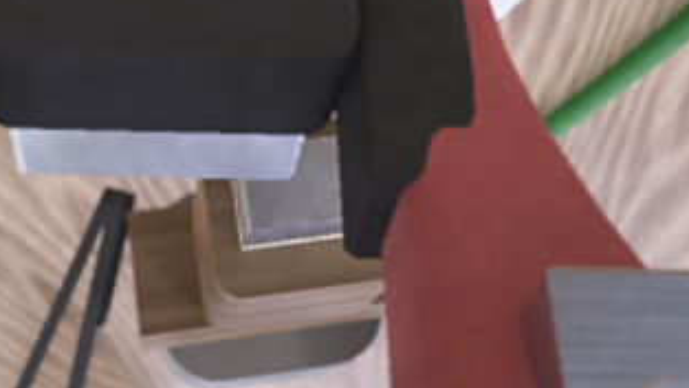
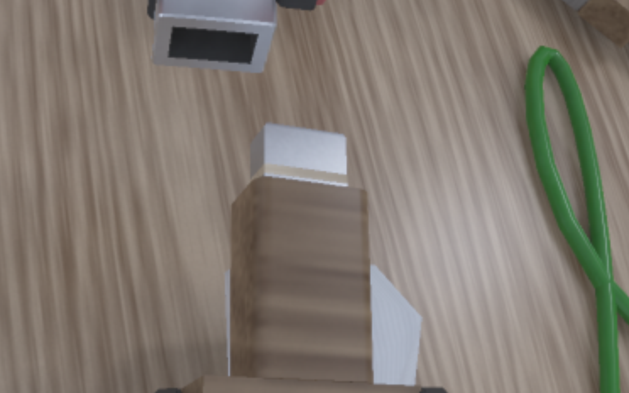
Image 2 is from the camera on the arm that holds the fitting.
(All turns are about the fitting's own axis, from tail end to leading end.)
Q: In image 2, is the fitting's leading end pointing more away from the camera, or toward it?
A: Away
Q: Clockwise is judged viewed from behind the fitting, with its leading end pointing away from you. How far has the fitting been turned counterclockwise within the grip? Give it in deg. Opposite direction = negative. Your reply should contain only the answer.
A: -21
